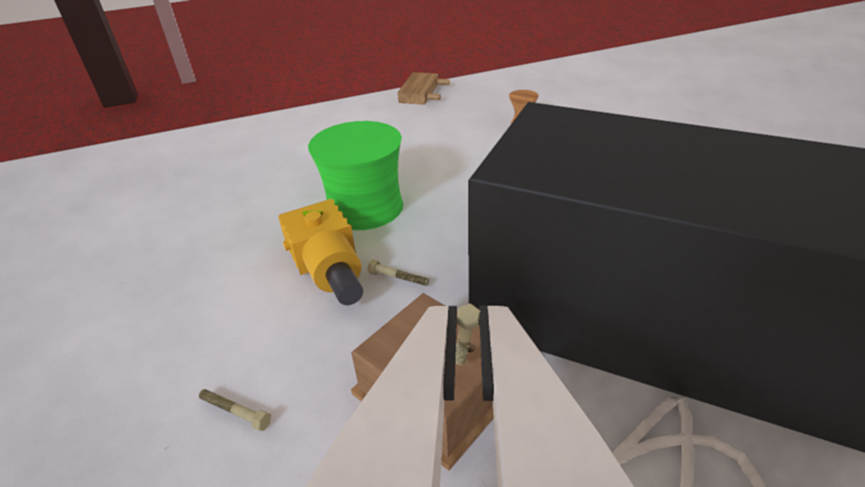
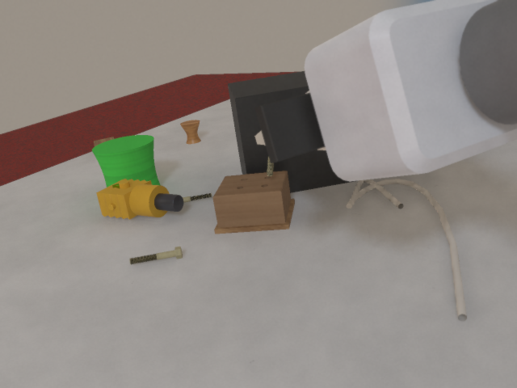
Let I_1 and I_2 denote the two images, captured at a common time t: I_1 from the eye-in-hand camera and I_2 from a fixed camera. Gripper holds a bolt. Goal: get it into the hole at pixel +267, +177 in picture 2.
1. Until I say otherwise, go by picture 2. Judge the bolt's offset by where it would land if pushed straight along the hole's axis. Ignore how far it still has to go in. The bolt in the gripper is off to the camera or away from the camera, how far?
To the camera, 9.6 mm.
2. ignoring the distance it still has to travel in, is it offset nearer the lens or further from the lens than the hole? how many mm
nearer the lens, 9.6 mm
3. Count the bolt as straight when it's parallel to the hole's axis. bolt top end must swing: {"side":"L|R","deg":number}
{"side":"L","deg":12}
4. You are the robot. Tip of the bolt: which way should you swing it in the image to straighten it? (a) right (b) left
a
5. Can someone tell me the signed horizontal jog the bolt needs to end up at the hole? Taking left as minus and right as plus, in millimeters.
-1.6 mm
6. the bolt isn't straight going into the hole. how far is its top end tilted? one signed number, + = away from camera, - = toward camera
-10°
